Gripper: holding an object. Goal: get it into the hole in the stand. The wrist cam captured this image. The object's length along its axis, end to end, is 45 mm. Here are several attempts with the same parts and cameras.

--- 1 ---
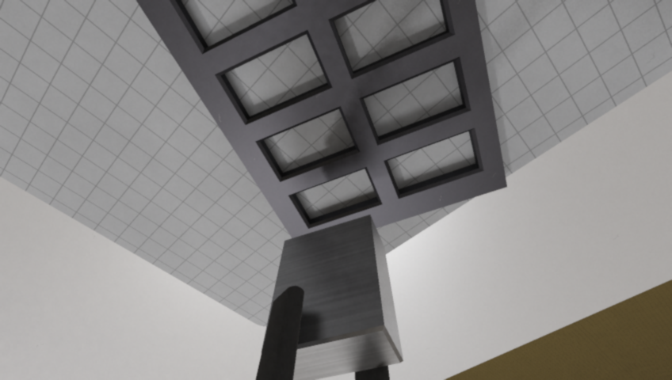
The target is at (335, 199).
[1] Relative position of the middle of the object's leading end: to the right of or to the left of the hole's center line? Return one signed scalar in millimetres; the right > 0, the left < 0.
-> 0.2
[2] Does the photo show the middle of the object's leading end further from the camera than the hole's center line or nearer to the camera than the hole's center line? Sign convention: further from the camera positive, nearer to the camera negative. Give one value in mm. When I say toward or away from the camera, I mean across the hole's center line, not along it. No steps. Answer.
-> 0.0
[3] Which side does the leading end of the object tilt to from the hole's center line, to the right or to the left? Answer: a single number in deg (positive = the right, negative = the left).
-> 0
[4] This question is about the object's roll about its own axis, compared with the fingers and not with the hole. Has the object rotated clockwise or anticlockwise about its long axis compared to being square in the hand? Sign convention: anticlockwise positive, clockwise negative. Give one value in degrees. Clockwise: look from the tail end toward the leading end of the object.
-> -29

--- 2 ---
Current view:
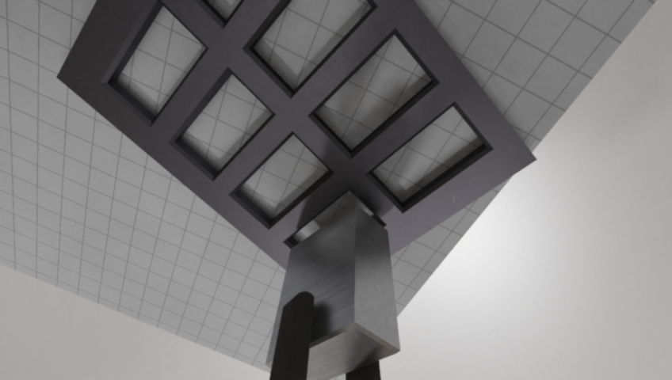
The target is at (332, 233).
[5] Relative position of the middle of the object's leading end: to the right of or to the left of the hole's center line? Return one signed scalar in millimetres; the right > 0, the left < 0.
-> 2.2
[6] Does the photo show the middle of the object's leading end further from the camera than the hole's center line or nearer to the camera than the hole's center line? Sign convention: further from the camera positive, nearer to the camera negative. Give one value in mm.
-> -2.6
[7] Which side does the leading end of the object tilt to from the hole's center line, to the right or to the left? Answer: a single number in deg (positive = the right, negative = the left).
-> -5
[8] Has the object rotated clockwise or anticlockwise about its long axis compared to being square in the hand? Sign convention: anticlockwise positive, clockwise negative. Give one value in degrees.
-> -6

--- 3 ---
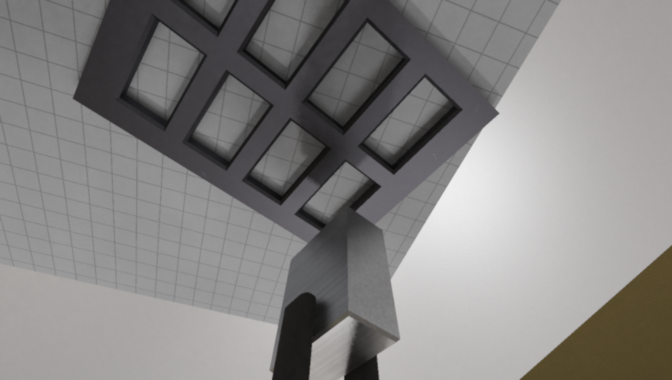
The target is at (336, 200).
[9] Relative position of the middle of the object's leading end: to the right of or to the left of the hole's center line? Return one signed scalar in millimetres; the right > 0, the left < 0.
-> 0.0
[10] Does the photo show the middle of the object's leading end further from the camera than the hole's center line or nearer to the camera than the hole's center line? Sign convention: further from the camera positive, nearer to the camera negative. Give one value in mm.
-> 0.0
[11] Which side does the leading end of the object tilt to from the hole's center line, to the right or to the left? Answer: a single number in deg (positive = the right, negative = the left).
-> 0
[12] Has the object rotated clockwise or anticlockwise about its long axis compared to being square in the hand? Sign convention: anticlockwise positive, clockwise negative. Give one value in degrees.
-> 0

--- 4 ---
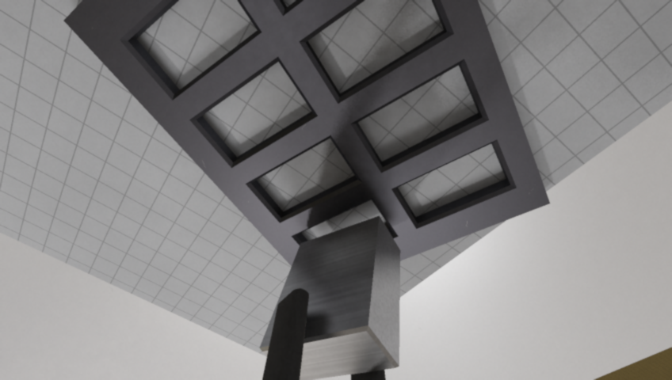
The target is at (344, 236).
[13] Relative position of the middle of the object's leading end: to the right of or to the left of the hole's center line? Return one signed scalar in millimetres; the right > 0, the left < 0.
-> 2.3
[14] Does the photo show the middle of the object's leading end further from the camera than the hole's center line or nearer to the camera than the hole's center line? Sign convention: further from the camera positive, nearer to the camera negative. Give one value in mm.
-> -1.8
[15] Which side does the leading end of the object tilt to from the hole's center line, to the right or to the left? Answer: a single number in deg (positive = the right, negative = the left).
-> 6
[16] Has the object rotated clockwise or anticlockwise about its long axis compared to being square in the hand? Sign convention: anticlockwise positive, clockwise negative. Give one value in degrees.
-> -20

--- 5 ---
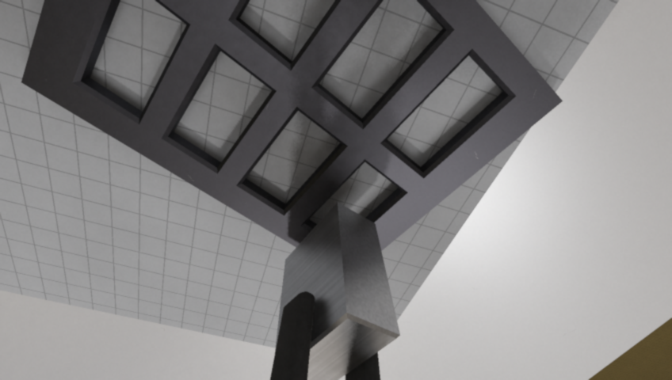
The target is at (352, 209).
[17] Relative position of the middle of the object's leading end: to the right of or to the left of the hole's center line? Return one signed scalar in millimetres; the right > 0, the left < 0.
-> -8.8
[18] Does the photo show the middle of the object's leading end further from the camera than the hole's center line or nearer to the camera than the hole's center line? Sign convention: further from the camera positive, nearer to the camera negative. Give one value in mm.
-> 10.1
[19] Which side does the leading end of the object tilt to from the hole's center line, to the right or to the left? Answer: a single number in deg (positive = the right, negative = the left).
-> -4
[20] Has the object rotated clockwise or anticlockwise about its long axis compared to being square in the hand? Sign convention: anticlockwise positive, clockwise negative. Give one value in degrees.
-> 3

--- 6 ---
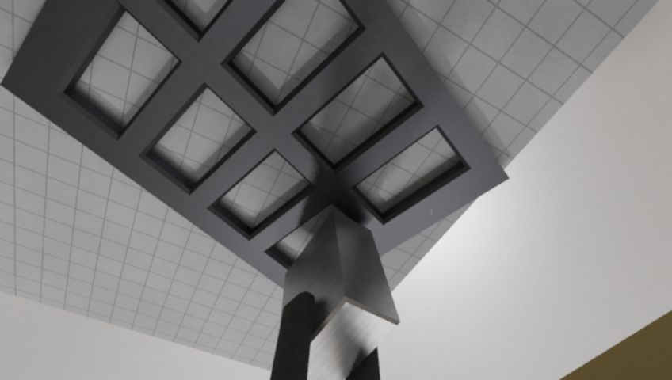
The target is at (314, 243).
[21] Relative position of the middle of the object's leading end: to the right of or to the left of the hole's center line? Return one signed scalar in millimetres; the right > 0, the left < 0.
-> 5.3
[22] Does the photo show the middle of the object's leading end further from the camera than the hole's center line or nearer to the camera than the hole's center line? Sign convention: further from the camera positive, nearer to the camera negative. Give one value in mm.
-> -1.4
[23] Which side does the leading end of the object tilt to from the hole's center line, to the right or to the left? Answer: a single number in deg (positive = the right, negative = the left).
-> -5
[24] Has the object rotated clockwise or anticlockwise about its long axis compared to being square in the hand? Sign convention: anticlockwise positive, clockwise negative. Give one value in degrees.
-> 5

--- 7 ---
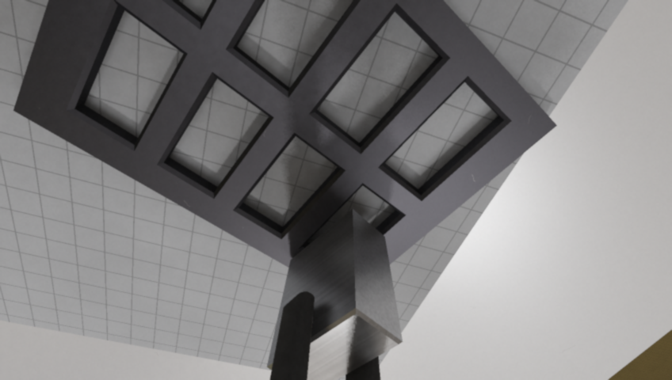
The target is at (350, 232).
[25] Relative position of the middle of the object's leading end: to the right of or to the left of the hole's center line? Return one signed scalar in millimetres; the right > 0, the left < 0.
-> -5.5
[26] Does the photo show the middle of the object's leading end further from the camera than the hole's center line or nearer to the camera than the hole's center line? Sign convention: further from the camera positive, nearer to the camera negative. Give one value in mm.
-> 6.3
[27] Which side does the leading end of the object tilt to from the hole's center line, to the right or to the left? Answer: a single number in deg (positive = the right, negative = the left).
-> 2
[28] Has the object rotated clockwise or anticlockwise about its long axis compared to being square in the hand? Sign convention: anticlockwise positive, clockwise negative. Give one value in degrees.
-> -5

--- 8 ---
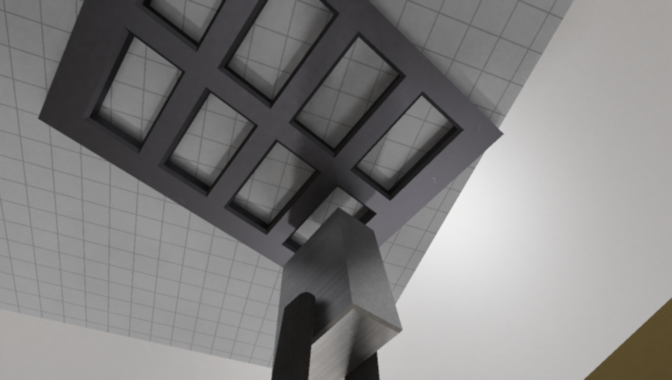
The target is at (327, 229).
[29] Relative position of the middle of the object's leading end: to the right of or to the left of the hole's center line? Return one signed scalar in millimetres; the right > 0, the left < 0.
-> 0.2
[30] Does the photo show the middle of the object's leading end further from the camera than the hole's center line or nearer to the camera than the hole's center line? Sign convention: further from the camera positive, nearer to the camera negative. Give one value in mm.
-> -0.3
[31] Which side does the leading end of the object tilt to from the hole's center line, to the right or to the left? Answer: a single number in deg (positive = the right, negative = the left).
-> -5
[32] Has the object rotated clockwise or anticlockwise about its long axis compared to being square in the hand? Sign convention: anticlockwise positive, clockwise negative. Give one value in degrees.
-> 0
